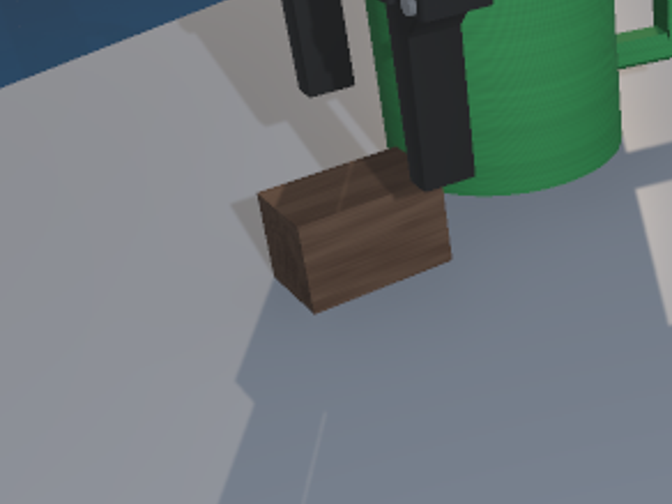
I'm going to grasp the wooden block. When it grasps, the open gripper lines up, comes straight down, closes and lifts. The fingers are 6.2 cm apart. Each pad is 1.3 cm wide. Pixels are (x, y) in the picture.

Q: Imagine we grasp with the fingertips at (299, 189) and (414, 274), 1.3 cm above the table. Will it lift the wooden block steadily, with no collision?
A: Yes.
